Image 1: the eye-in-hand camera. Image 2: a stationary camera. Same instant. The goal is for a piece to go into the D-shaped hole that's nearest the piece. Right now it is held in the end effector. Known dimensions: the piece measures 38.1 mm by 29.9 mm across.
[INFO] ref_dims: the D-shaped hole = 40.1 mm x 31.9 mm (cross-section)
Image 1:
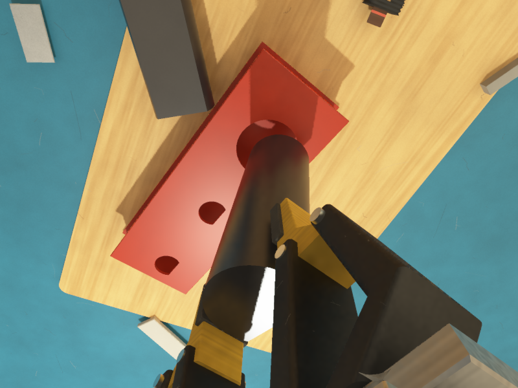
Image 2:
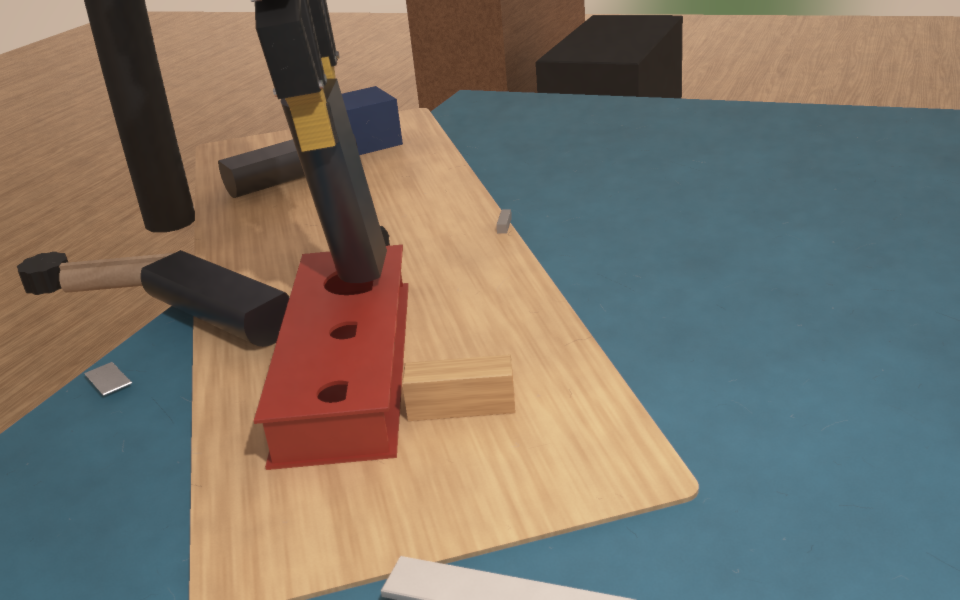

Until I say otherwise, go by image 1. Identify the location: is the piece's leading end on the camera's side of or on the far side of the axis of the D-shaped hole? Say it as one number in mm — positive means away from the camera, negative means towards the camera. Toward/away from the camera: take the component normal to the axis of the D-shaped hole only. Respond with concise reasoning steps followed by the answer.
Image 1: leading end at (278, 163), D-shaped hole at (267, 149)
Image 2: leading end at (367, 265), D-shaped hole at (355, 279)
Let g be the gap along the axis, d the offset away from image 1's camera, and s the offset to the right in image 1
s ≈ 6.4 mm
In image 1 it looks 9.0 mm out along the axis: 0.4 g + 0.92 d - 0.03 s = 9.0
In image 2 it looks 7.3 mm out along the axis: 0.89 g - 0.36 d + 0.27 s = 7.3
Solving: g = 8.8 mm, d = 6.2 mm
So: 6.2
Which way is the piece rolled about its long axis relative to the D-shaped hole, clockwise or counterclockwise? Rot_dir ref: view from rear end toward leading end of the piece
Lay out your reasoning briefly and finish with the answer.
Across its leading end, its midline runs from (262, 147) to (295, 178)
Matched to the D-shaped hole, that would run from (260, 148) to (296, 177)
So it's rolled about 6° clockwise
So: clockwise
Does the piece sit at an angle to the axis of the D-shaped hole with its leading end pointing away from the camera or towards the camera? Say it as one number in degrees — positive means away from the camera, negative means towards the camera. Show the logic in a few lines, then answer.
If it were straight, the piece would be seen about 26° from end-on
It's seen about 26° from end-on
Its rear end leans 26 - 26 = 0°
So: 0
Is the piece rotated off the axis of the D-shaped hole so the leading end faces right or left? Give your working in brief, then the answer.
Leading end at (278, 163)
50 mm back along its center line: (272, 205)
If it were straight, that would be at (285, 205)
The difference has a component of 12.9 px left
At about 1.97 px/mm, that's 12.9 / 1.97 = 6.5 mm
Its rear end leans asin(6.5 / 50) = 7° that way, so its leading end points right
So: right
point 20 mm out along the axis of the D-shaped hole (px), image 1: (268, 163)
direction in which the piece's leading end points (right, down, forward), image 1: [0.12, -0.50, 0.86]
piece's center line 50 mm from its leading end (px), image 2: (345, 196)
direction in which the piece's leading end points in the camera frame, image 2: [0.19, 0.81, 0.56]
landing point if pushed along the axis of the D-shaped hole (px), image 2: (369, 278)
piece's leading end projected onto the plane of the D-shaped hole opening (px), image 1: (278, 157)
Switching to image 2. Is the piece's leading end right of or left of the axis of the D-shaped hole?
right
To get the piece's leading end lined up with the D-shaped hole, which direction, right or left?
left
